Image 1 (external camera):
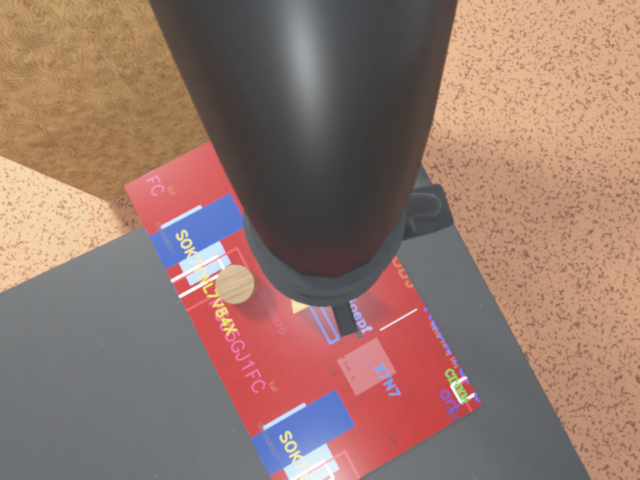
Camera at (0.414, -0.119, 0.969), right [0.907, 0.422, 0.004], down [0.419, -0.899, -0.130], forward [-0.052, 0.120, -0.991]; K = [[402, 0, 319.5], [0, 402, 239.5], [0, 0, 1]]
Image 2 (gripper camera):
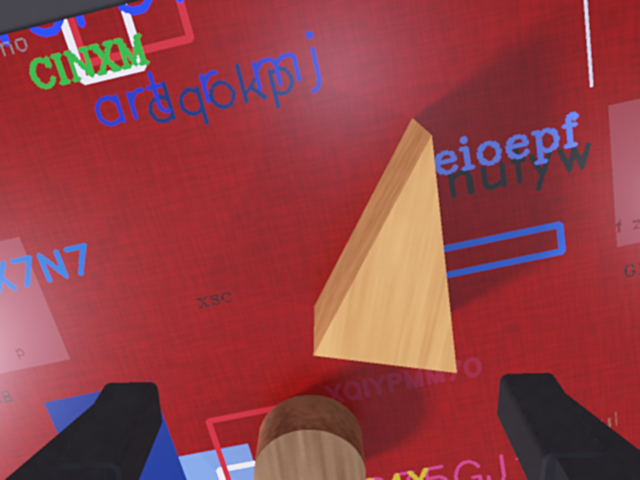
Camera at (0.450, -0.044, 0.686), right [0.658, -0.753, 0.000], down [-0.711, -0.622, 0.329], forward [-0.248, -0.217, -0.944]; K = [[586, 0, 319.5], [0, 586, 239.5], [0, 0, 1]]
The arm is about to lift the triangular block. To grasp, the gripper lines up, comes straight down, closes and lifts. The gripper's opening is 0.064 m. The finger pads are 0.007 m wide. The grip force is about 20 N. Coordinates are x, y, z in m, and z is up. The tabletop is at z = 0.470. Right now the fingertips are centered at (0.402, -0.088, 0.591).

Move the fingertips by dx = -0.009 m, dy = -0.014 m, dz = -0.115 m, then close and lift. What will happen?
A finger hits the triangular block on the way in.

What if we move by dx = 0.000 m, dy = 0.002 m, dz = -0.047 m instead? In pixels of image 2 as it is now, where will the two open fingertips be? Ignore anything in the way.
(199, 294) and (441, 288)

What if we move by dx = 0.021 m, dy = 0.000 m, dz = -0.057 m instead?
(260, 229) and (494, 223)
